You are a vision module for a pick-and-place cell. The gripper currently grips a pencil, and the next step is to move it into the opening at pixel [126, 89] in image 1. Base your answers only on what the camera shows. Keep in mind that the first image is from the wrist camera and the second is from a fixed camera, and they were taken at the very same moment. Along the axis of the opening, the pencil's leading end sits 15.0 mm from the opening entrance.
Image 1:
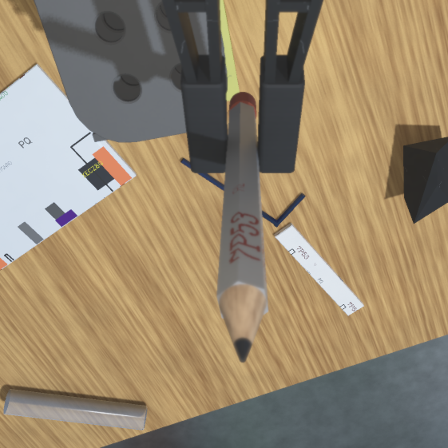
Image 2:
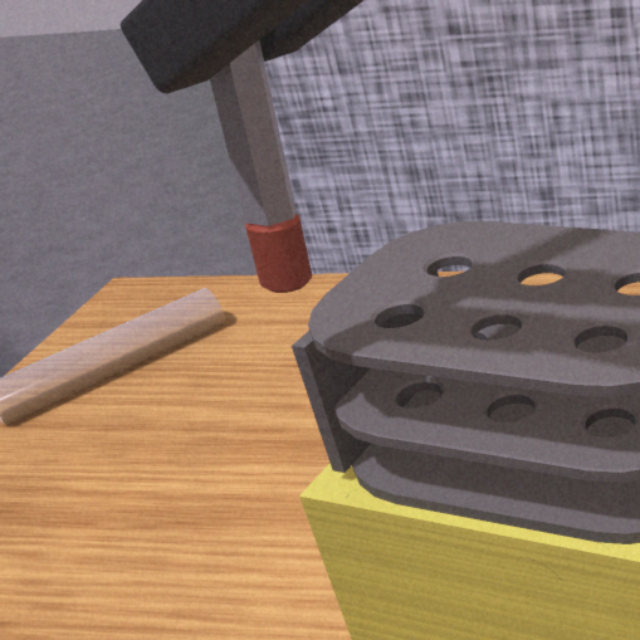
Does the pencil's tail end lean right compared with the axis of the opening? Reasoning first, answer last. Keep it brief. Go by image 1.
Leading end at (242,104)
50 mm back along its center line: (242,162)
If it were straight, that would be at (254,170)
The difference has a component of 12.6 px left
At about 3.98 px/mm, that's 12.6 / 3.98 = 3.2 mm
Its tail end leans asin(3.2 / 50) = 4° that way, so its leading end points right
Answer: no

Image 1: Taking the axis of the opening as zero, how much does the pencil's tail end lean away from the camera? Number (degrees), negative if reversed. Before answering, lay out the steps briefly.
If it were straight, the pencil would be seen about 19° from end-on
It's seen about 16° from end-on
Its tail end leans 19 - 16 = 3° toward the camera, so its leading end points away from the camera
Answer: -3
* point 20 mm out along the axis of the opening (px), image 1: (119,108)
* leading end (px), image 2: (287,284)
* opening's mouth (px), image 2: (449,264)
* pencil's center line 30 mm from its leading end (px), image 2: (245,103)
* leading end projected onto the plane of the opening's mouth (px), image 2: (311,359)
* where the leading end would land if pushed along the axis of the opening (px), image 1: (240,89)
